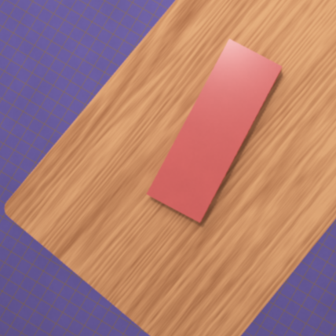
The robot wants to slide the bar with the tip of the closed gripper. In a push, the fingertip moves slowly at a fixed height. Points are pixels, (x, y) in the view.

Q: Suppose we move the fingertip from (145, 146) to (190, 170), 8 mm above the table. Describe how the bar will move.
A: It slides, and turns counterclockwise by about 20° (seen from above).
